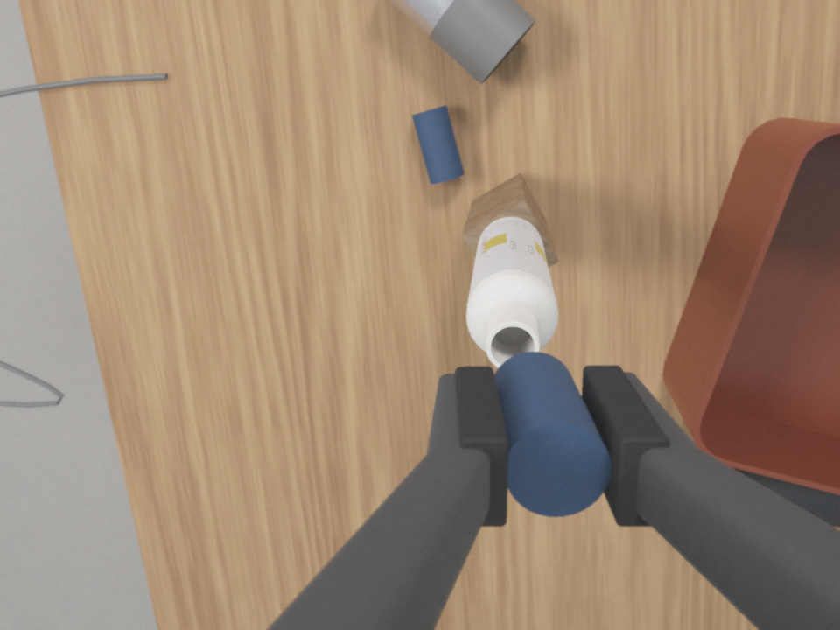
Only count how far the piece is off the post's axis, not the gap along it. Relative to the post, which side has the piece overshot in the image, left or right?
Right
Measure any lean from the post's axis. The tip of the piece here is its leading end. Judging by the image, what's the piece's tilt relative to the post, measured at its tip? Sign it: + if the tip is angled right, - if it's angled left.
-5.3°
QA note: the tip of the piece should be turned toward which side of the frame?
Right
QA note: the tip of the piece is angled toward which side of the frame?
Left
